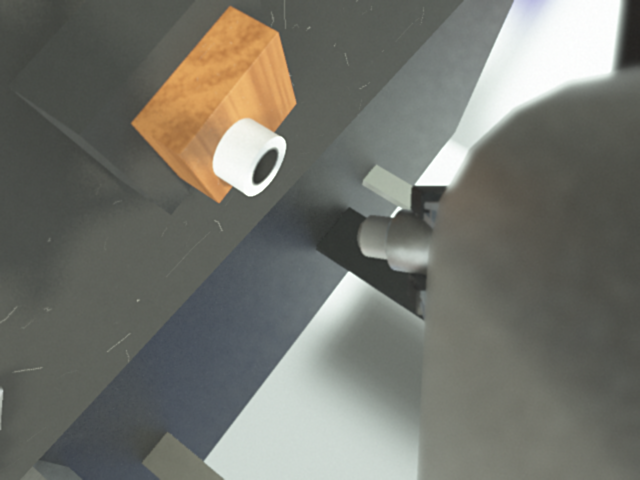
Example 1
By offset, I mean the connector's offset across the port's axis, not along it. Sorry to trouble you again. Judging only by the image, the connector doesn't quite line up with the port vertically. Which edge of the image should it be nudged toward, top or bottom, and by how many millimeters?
Top, 1.7 mm
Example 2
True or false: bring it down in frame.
False
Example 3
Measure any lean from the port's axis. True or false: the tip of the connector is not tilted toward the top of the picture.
True
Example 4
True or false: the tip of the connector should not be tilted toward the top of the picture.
False
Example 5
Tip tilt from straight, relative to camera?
19.7° away from the camera.
